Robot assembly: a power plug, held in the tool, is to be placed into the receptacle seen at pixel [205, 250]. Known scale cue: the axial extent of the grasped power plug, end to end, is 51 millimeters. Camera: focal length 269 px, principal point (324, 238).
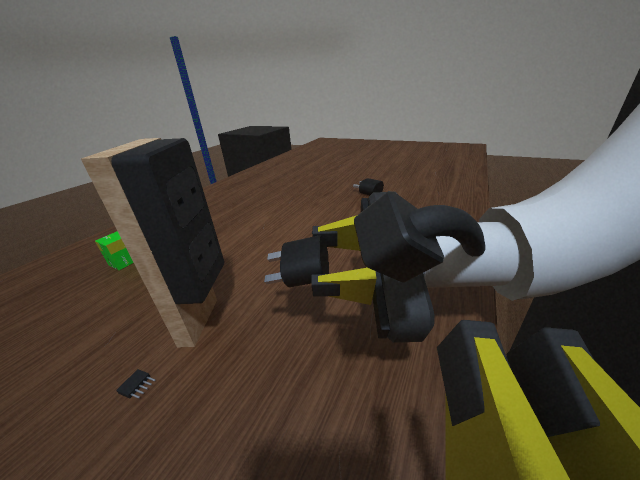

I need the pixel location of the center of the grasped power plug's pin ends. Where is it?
(267, 268)
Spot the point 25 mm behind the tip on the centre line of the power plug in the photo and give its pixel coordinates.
(294, 263)
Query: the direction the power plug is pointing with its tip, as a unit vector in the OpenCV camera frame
[-0.95, 0.21, 0.22]
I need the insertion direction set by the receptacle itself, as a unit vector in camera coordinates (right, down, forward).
[-1.00, 0.05, 0.03]
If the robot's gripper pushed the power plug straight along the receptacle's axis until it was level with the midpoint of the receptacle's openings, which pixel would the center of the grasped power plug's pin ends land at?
(208, 271)
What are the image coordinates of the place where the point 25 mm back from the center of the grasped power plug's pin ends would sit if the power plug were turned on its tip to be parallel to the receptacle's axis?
(296, 267)
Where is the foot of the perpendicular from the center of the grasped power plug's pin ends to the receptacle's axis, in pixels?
(265, 248)
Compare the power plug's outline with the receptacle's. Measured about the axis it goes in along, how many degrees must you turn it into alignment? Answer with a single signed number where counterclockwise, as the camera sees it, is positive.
-19.7 degrees
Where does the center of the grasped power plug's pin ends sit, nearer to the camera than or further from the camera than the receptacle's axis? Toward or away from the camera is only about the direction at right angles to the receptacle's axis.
further
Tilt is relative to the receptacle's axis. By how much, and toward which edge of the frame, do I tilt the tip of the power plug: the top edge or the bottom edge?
8.5° toward the top edge
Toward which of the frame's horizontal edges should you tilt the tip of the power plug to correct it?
Toward the top edge
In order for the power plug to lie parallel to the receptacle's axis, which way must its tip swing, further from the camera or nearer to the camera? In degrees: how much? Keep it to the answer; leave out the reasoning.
nearer, 11.9°
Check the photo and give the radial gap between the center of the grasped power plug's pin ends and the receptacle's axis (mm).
17.8 mm
